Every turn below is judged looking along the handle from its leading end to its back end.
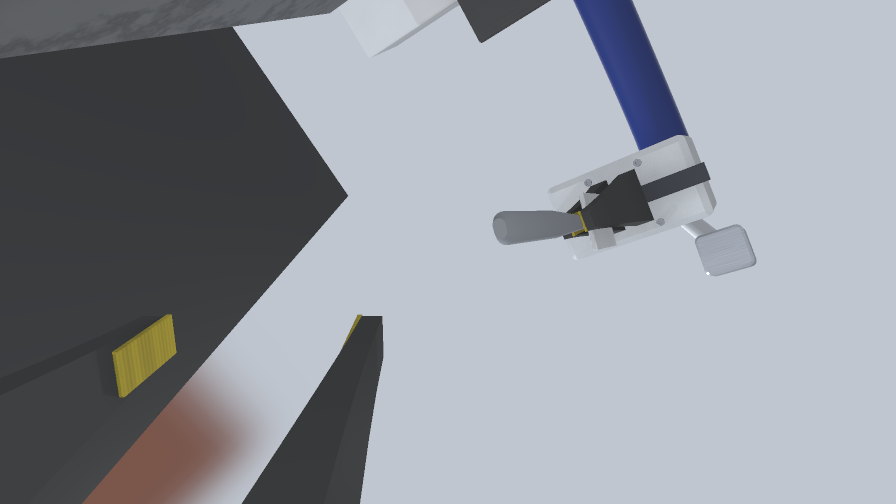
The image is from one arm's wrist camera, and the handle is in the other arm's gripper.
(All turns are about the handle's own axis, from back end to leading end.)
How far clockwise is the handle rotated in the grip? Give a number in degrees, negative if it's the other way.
5
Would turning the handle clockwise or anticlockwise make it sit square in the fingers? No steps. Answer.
Anticlockwise
